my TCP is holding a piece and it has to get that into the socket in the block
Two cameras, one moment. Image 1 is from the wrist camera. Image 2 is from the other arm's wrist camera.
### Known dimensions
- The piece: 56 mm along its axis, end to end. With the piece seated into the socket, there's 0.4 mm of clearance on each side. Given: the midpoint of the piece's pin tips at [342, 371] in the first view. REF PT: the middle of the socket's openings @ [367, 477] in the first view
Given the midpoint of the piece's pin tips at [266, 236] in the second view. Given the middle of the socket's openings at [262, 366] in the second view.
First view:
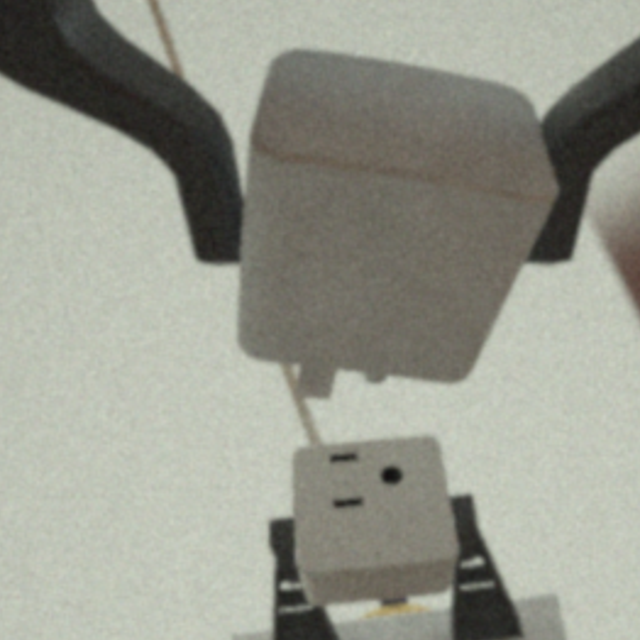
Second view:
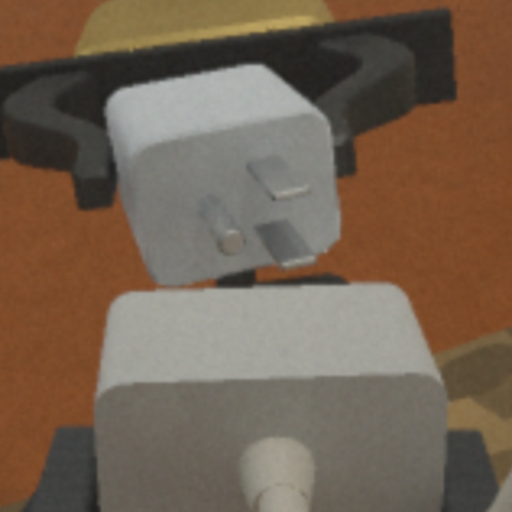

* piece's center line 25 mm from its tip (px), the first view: [365, 276]
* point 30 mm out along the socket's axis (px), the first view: [362, 401]
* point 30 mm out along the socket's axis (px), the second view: [249, 257]
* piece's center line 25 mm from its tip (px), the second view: [231, 186]
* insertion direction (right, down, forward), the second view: [0.03, 0.30, -0.95]
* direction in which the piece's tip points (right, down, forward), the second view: [0.23, 0.24, -0.94]
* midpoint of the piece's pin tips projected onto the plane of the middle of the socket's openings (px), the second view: [292, 386]
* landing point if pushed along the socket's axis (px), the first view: [352, 490]
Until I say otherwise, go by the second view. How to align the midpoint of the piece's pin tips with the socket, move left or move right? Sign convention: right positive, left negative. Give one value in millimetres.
-3.2
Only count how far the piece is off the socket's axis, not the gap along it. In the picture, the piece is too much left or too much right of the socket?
Too much right
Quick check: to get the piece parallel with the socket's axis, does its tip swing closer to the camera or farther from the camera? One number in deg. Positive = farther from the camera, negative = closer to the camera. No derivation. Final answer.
1
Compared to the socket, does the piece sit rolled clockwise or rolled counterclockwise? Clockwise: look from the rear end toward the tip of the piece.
clockwise
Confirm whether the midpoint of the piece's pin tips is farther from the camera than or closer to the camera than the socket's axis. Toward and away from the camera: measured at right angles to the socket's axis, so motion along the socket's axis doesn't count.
farther
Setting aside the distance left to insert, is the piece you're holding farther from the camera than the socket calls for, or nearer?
Farther
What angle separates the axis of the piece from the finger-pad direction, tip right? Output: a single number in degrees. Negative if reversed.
12
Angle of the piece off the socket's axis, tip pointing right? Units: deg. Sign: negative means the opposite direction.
12
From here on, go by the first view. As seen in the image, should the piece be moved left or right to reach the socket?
Right
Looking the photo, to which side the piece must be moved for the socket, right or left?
Right
